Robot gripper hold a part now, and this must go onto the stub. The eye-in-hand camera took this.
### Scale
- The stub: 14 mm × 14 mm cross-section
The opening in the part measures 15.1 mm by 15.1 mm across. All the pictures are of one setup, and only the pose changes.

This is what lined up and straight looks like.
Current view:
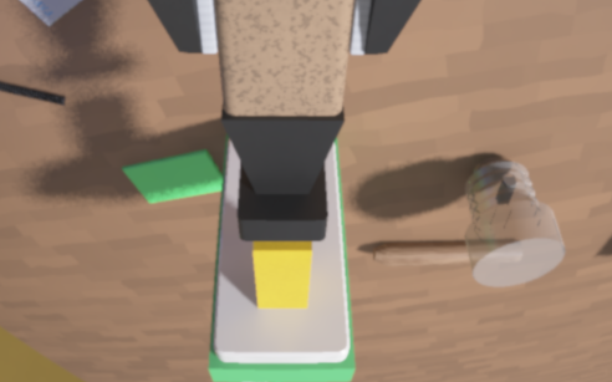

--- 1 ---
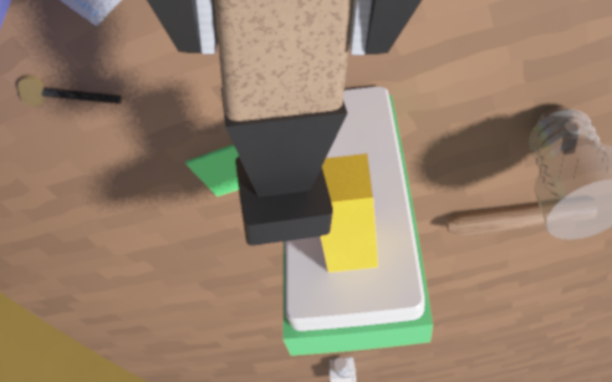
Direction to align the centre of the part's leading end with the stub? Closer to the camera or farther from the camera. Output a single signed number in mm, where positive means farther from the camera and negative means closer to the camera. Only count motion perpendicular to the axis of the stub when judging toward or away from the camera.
6.4
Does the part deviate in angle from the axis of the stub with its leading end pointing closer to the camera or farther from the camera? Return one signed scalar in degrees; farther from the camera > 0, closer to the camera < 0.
3
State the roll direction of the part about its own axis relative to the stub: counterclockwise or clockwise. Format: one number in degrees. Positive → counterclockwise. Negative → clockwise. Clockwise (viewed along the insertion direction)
9
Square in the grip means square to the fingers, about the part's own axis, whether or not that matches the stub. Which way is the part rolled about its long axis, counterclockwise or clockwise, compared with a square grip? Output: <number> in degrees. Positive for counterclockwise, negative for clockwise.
9
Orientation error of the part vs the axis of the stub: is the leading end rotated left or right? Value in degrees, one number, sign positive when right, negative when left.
-10
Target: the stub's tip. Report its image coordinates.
(341, 177)
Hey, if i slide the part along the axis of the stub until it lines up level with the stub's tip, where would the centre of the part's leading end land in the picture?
(284, 211)
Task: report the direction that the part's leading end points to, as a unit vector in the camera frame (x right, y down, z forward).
[-0.04, 0.67, 0.75]

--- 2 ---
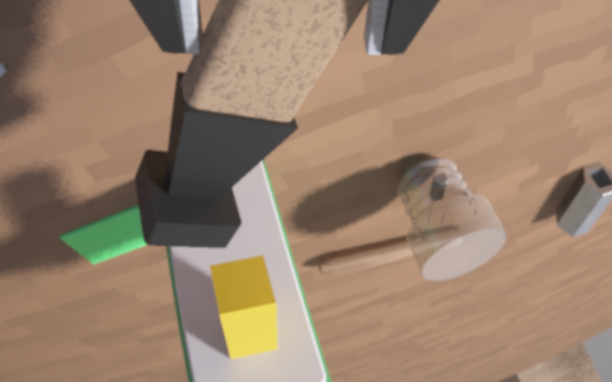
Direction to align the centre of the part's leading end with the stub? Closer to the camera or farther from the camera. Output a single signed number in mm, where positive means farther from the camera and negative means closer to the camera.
-8.7
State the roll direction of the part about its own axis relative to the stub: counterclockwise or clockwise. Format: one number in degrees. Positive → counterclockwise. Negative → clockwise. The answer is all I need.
2
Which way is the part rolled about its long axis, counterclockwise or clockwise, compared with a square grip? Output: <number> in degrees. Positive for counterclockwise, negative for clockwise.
18
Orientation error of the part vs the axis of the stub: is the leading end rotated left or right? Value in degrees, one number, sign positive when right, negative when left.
-26
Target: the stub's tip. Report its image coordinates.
(242, 283)
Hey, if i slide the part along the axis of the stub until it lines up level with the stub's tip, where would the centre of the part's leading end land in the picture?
(193, 262)
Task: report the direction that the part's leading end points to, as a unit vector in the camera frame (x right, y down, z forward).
[-0.46, 0.67, 0.58]

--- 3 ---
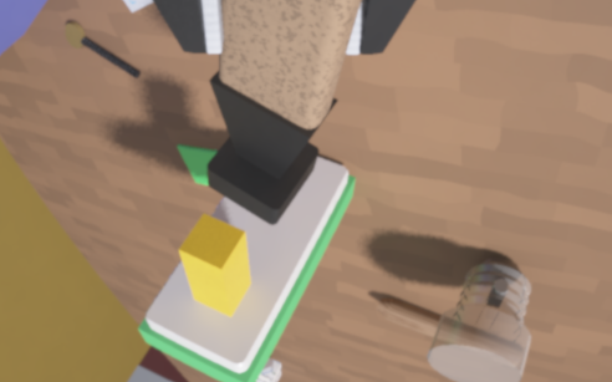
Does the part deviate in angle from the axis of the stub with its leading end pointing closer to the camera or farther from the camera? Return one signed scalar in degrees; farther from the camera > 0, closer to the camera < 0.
11
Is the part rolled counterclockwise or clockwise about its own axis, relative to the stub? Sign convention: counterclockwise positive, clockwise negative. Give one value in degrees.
-5
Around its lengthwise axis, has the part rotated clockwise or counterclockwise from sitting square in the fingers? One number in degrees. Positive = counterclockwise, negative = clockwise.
-32
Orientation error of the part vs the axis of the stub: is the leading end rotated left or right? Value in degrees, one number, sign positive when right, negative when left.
-4
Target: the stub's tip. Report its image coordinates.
(212, 240)
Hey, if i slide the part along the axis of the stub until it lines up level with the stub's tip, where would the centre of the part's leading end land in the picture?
(264, 241)
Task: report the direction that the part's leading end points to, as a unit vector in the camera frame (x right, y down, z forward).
[-0.14, 0.52, 0.84]

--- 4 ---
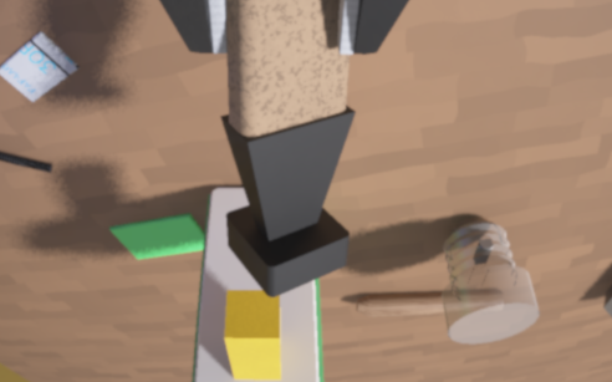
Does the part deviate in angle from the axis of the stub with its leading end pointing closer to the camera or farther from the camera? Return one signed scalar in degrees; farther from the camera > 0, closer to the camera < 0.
-16
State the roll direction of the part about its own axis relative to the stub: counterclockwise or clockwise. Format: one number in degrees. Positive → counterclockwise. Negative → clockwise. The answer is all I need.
31
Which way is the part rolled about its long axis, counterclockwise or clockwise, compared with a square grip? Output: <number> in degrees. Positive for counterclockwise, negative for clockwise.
31
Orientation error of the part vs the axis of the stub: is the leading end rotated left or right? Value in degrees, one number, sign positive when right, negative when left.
-2
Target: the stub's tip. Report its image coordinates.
(252, 313)
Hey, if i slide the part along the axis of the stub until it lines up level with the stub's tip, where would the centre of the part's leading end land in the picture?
(285, 314)
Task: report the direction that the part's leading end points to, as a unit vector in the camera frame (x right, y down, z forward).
[-0.04, 0.86, 0.51]

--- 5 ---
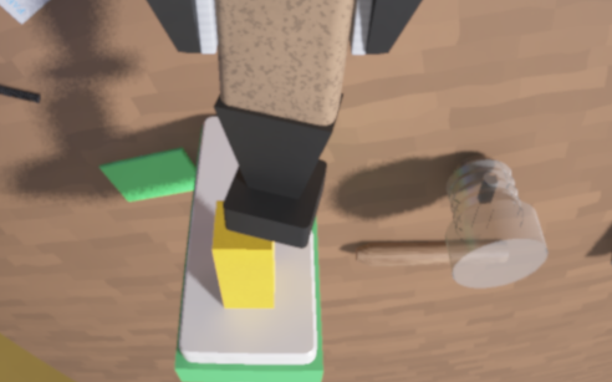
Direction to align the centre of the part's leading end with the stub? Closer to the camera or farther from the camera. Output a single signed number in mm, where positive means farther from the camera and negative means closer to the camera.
-0.6
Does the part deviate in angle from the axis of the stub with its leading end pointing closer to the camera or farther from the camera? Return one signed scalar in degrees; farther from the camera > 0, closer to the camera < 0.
0
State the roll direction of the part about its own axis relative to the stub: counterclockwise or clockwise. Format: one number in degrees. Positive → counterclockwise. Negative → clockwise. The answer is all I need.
-15
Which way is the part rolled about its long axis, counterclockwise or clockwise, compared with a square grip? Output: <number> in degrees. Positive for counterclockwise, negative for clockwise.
-15
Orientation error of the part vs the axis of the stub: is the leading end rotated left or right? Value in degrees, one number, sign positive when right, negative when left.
-2
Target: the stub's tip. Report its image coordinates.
(243, 224)
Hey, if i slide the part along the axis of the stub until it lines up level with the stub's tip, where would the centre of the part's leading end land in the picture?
(276, 220)
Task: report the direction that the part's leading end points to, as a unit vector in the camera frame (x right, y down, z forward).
[-0.06, 0.66, 0.74]

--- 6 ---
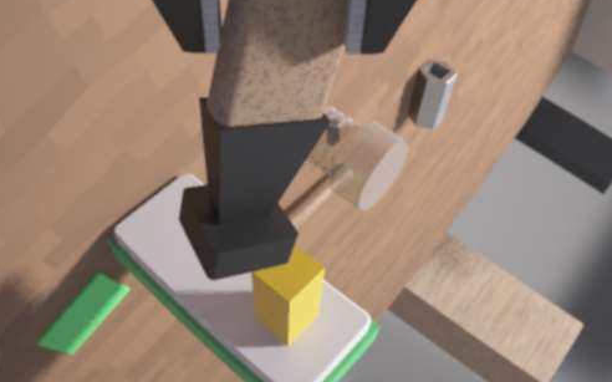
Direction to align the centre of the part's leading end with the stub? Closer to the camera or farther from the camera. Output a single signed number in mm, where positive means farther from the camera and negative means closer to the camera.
7.8
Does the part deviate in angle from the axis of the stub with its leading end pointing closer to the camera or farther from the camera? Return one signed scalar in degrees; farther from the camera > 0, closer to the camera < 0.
-13
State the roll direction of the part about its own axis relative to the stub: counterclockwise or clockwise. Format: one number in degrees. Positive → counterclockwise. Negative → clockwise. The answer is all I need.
-21
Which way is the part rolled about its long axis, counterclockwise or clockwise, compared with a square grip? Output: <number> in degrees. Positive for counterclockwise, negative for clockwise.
28
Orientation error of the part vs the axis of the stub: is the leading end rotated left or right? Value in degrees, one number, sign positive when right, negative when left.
-14
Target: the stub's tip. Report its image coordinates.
(287, 268)
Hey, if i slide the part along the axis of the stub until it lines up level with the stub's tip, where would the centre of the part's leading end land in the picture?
(240, 297)
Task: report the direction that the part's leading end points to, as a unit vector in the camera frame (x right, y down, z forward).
[-0.26, 0.80, 0.54]
